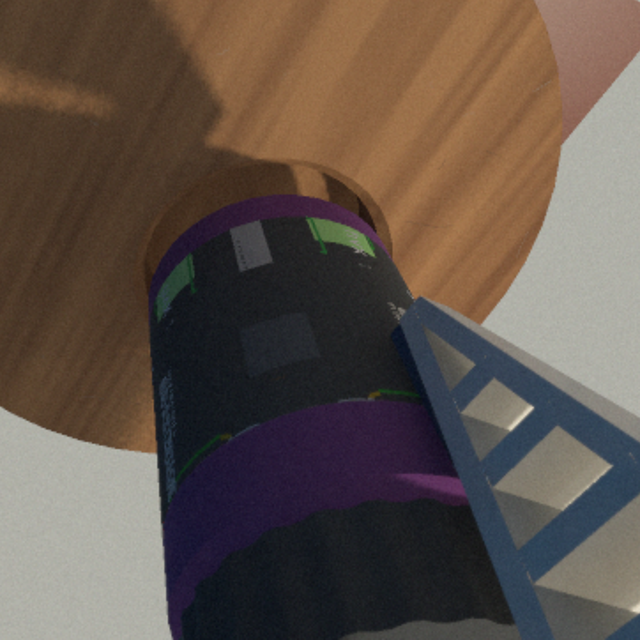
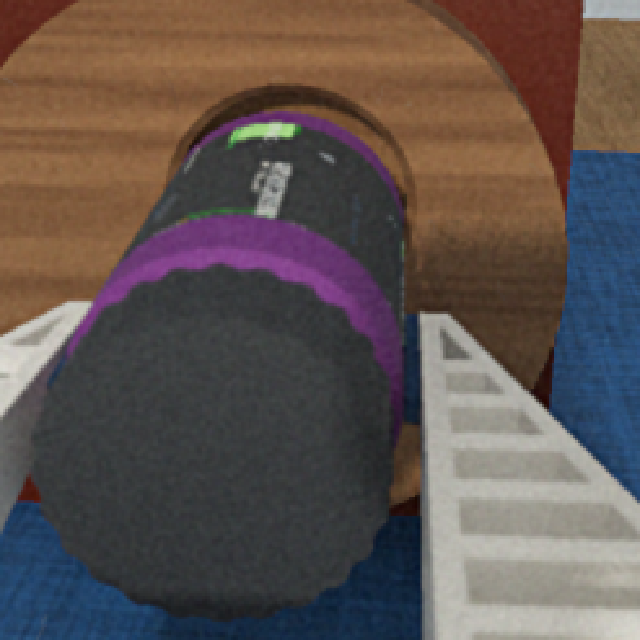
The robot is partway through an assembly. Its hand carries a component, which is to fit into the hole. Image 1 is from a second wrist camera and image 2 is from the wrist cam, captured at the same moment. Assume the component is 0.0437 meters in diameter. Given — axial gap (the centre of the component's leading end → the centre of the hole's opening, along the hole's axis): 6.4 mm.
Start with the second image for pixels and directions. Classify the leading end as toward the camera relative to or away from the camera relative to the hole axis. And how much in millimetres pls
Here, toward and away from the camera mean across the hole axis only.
Away, 0.3 mm
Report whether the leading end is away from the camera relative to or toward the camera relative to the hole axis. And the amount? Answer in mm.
Away, 0.3 mm
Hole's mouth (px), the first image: (263, 274)
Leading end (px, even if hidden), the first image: (268, 294)
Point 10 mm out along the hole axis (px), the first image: (273, 307)
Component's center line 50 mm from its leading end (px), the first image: (341, 543)
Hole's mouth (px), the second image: (290, 205)
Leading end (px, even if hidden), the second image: (286, 220)
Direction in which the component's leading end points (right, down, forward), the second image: [0.03, -0.29, 0.96]
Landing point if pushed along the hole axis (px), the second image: (290, 206)
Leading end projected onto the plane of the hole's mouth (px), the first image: (262, 273)
